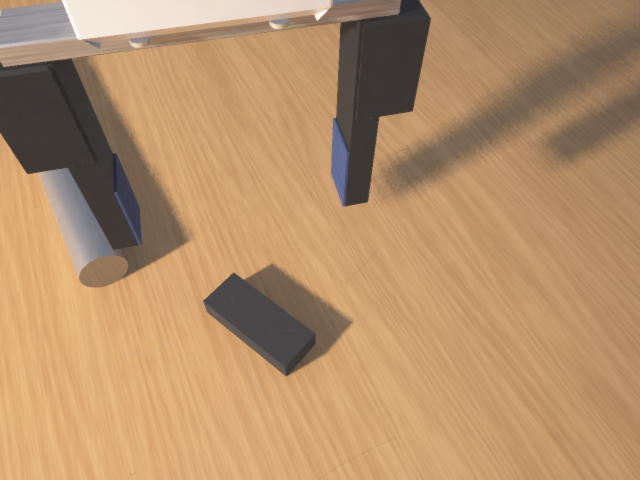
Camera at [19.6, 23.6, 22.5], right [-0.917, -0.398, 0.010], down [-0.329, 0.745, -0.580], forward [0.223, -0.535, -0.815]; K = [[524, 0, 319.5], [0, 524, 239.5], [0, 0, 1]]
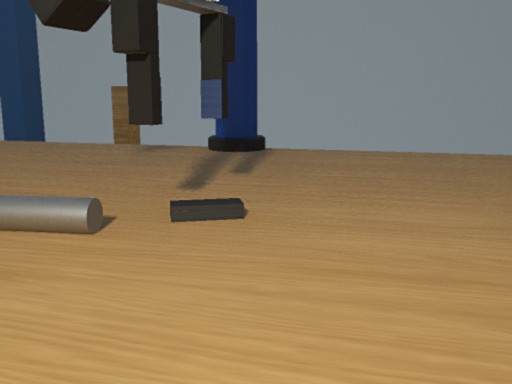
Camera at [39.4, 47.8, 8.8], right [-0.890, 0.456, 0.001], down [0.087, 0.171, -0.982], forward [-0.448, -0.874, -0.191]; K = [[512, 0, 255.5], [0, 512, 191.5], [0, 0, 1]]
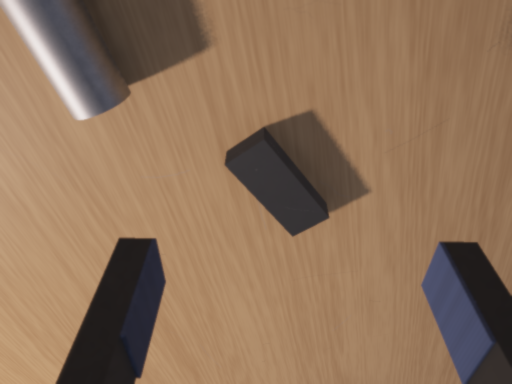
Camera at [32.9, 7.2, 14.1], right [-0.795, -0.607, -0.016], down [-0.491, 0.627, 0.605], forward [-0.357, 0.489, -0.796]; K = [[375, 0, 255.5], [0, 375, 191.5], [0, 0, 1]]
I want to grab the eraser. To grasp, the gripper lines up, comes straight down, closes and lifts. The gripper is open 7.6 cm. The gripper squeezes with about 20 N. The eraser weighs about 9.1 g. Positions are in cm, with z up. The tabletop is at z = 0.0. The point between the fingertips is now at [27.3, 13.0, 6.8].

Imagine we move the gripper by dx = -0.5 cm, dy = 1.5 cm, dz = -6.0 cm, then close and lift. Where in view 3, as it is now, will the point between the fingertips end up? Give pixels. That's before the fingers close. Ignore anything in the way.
[271, 181]

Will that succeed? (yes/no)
yes

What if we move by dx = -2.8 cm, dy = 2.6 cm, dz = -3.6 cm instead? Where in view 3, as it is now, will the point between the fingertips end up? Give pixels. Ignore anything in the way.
[297, 258]

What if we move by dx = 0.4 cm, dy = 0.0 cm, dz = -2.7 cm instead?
[281, 197]
